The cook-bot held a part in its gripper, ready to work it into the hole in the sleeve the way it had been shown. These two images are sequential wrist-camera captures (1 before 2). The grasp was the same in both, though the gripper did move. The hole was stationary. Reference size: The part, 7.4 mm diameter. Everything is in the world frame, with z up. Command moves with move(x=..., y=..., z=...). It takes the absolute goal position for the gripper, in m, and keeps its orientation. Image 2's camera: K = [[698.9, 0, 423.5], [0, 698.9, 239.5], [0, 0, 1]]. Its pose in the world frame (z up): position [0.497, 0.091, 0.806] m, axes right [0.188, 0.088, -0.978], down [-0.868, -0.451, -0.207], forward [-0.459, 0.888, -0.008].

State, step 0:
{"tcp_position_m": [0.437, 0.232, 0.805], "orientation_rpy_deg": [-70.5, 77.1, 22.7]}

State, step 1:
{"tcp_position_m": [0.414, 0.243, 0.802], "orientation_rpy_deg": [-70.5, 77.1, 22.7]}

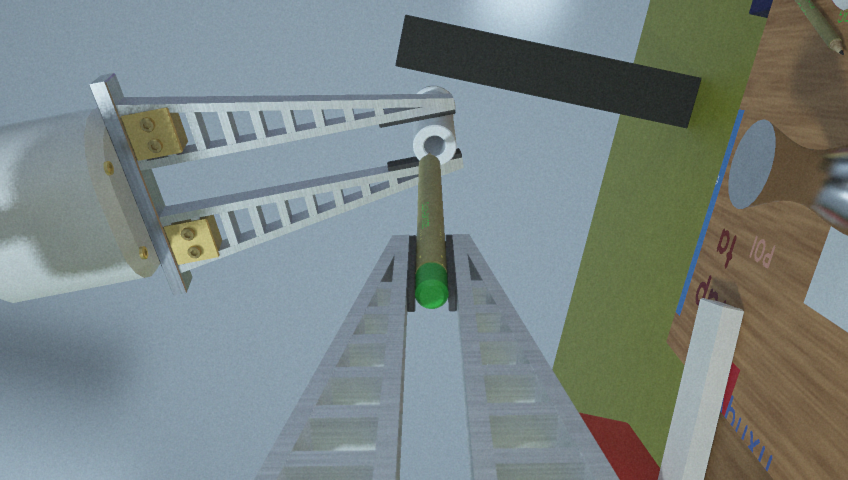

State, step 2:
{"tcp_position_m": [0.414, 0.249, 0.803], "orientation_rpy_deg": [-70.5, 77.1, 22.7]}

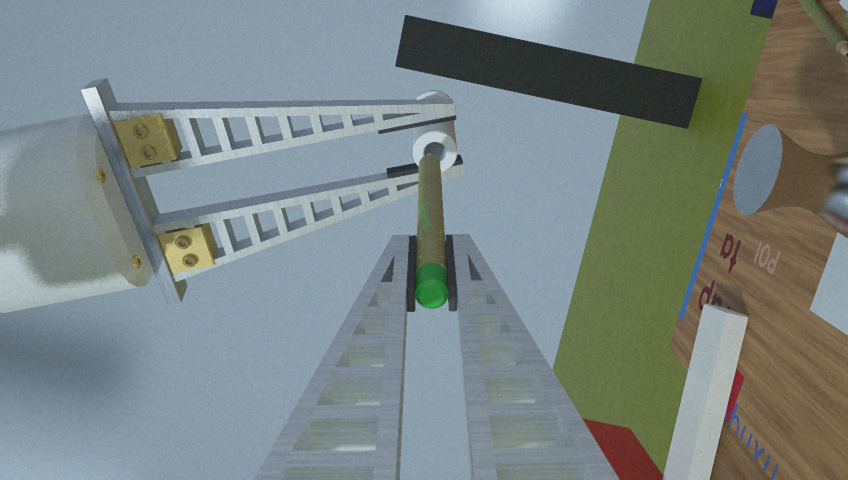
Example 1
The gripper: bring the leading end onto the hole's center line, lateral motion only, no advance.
move(x=0.415, y=0.249, z=0.801)

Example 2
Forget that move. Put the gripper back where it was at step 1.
move(x=0.414, y=0.243, z=0.802)

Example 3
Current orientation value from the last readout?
[-70.5, 77.1, 22.7]
